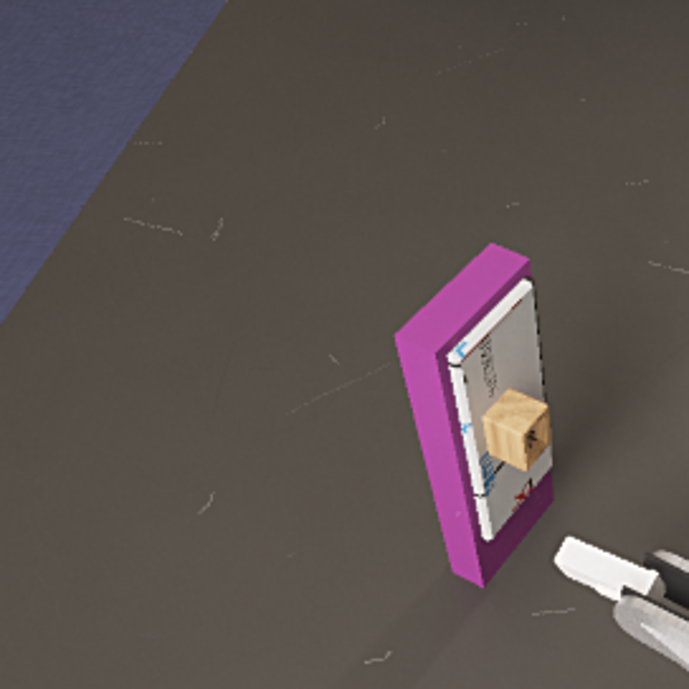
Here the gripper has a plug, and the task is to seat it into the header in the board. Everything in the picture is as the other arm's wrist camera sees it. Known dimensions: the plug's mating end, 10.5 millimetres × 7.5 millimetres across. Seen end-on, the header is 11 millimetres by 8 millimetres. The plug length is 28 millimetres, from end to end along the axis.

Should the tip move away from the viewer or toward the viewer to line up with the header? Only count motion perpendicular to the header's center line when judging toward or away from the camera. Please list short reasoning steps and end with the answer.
Tip at (566, 555), header at (537, 439)
Gap along the axis ≈ 15.8 mm
Pushed straight in, it lands at (516, 530)
Its miss has a component of 22.3 px away from the viewer
Scale that way ≈ 1.5 px/mm
Offset = 22.3 / 1.5 = 14.9 mm
So: Toward
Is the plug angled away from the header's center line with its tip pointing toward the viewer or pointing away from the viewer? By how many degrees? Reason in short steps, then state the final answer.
If it were straight, the plug would be seen about 70° from end-on
It's seen about 65° from end-on
Its tail end leans 70 - 65 = 5° toward the viewer, so its tip points away from the viewer
So: 5 deg away
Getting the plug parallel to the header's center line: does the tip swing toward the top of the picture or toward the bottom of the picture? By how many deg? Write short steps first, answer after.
Tip at (566, 555)
20 mm back along its center line: (630, 583)
If it were straight, that would be at (630, 587)
The difference has a component of 4.0 px toward the top of the picture
At about 3.86 px/mm, that's 4.0 / 3.86 = 1.0 mm
Its tail end leans asin(1.0 / 20) = 3° that way, so its tip points toward the bottom of the picture
So: 3 deg up
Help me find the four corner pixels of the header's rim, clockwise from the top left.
(544, 415), (547, 442), (530, 462), (527, 435)
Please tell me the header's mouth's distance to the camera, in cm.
28.1 cm
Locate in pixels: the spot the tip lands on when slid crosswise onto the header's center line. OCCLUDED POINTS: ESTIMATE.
(589, 463)
